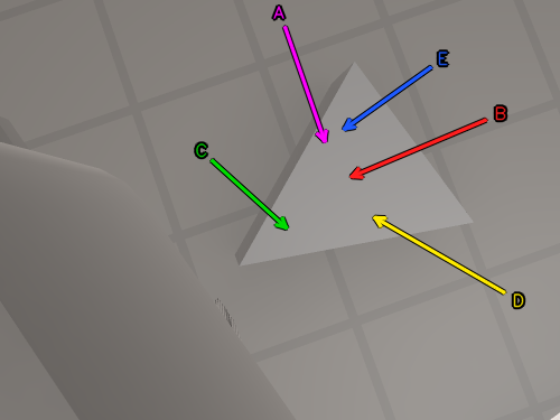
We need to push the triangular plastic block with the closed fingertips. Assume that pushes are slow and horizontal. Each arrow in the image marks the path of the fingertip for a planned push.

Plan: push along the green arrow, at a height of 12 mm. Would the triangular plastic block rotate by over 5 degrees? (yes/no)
yes
